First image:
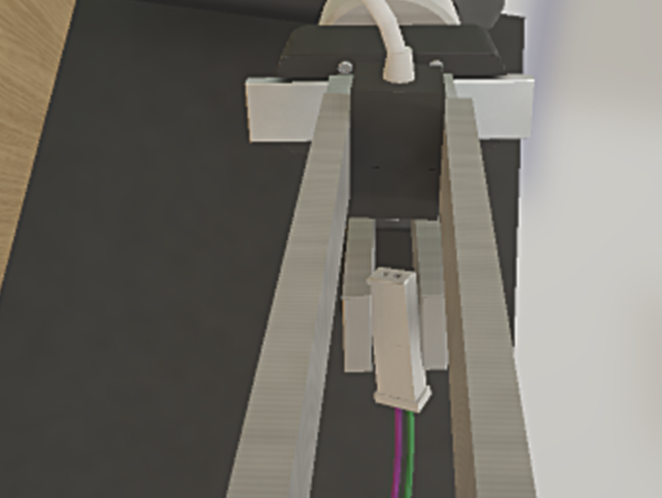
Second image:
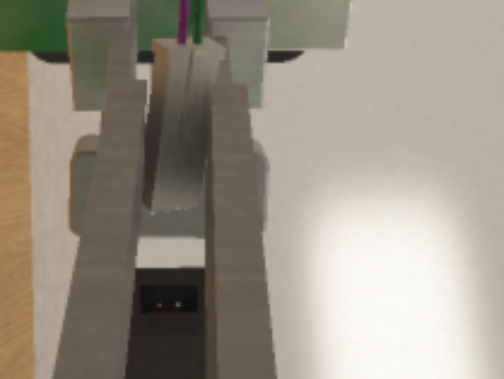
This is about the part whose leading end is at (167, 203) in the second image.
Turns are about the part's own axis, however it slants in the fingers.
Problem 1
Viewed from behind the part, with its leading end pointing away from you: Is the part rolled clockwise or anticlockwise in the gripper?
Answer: Anticlockwise

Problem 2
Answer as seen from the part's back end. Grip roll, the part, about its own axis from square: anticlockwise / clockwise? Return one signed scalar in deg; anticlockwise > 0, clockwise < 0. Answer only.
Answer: 28.0

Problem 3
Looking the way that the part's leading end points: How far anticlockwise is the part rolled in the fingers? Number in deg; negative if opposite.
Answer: 28.0
